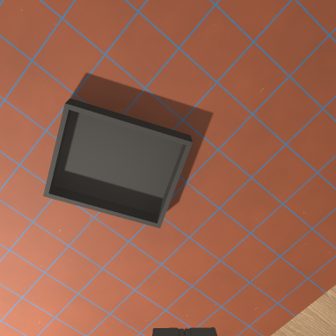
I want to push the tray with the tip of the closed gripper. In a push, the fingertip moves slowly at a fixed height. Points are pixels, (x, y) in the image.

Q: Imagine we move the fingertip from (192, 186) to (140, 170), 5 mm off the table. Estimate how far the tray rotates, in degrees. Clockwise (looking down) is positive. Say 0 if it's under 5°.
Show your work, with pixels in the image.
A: In the image, it goes mostly left.
The center of mass is at (117, 164).
The push's line passes through the center of mass.
Pushing left, through the center of mass, slides it with almost no turn.
Answer: 0
